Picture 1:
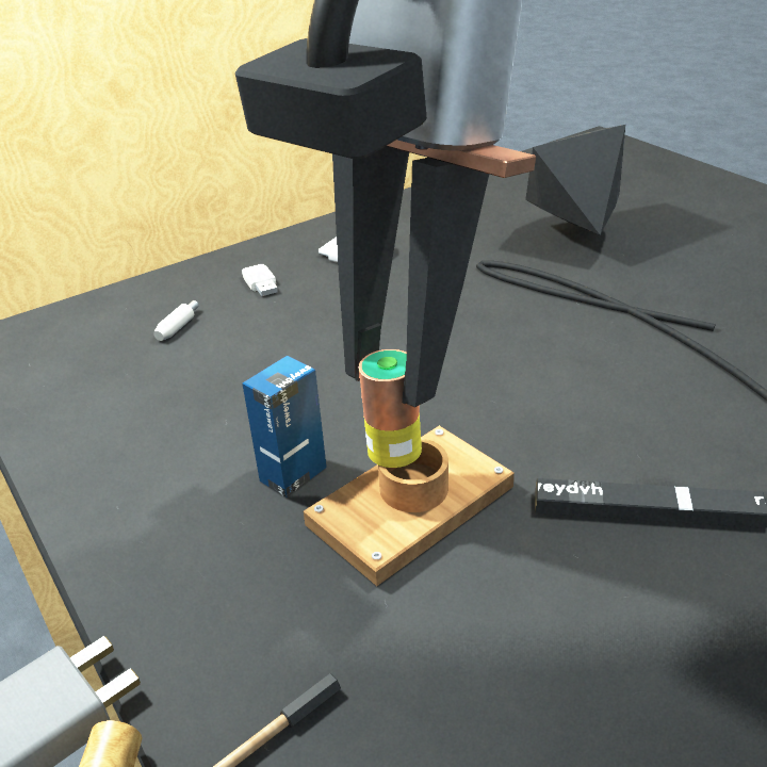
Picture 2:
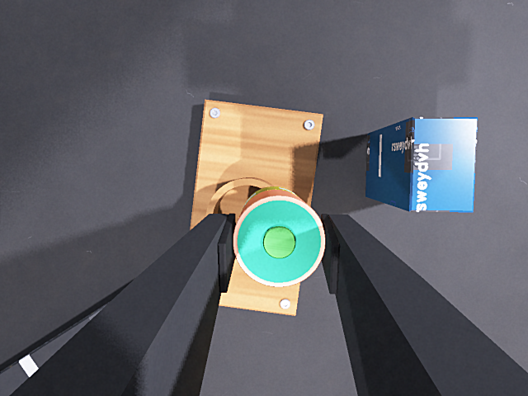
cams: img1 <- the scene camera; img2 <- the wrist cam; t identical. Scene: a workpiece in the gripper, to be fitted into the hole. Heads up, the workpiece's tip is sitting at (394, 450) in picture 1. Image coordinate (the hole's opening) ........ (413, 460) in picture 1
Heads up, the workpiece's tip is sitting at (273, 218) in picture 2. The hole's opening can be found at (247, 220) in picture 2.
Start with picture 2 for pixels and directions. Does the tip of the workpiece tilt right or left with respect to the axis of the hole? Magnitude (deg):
2 degrees left
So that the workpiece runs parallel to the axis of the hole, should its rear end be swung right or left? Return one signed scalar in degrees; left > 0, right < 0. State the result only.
2
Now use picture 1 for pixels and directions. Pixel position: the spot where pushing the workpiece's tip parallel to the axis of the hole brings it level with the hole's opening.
(394, 451)
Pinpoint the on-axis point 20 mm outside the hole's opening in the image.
(411, 427)
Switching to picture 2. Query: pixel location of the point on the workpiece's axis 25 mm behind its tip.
(276, 228)
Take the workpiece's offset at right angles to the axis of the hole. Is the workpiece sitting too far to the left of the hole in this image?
No
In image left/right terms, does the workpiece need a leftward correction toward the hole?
Yes
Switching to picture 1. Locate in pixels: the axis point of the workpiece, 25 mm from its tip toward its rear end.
(391, 409)
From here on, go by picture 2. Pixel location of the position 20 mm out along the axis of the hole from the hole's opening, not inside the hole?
(242, 227)
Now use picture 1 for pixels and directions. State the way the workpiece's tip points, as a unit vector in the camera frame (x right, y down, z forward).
[0.07, 0.82, 0.57]
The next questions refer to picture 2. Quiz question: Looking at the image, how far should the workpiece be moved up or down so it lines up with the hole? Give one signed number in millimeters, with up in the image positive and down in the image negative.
-1 mm
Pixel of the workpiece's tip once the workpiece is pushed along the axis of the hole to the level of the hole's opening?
(273, 218)
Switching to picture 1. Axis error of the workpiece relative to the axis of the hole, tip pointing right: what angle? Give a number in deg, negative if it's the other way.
2
